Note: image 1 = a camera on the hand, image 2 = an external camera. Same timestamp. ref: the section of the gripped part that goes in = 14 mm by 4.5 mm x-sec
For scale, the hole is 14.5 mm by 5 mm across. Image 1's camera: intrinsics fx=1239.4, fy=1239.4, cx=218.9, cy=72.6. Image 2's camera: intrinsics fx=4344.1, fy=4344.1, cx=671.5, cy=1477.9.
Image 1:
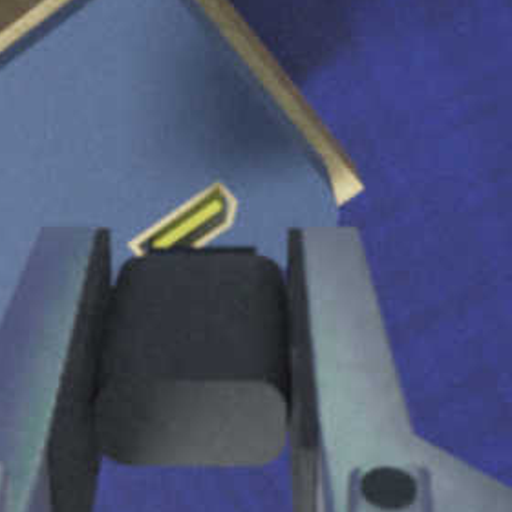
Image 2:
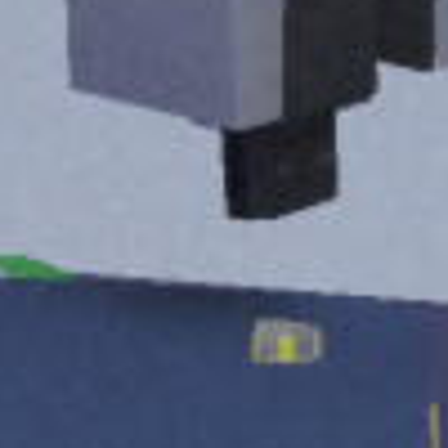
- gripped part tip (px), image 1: [203, 261]
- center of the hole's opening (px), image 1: [187, 229]
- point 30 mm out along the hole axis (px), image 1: [190, 346]
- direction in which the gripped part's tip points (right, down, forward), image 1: [0.02, -0.27, 0.96]
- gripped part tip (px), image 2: [290, 206]
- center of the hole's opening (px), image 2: [287, 342]
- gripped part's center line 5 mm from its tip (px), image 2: [286, 152]
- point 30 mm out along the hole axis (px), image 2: [297, 20]
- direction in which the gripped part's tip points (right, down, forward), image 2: [0.02, 0.88, 0.48]
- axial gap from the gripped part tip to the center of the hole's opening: 12.4 mm
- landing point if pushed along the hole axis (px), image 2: [285, 335]
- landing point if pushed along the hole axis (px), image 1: [201, 218]

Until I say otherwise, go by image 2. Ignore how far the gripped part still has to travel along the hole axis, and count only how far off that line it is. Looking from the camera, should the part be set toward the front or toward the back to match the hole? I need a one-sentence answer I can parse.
It should be set toward the front.

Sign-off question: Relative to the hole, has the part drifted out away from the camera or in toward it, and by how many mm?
Out away from the camera, 2.6 mm

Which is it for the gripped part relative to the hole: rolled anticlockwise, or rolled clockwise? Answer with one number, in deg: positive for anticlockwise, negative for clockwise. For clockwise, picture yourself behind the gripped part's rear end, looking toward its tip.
-36.7

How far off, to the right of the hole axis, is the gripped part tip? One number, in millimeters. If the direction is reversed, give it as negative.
-0.1

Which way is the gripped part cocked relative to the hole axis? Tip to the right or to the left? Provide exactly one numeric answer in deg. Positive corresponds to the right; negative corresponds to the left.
5.3

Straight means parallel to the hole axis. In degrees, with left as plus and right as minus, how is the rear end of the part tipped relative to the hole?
+5.3°
